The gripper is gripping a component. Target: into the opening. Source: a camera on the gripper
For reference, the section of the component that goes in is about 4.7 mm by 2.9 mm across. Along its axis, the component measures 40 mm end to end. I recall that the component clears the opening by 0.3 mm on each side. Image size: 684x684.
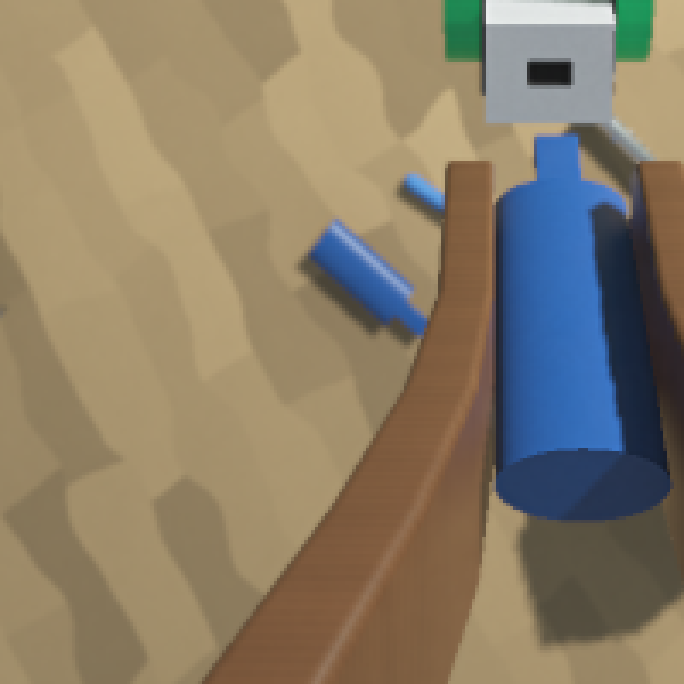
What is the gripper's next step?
It's lined up and straight, so slide it straight in.
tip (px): (555, 146)
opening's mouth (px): (549, 73)
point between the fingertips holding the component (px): (562, 226)
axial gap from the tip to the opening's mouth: 13.9 mm
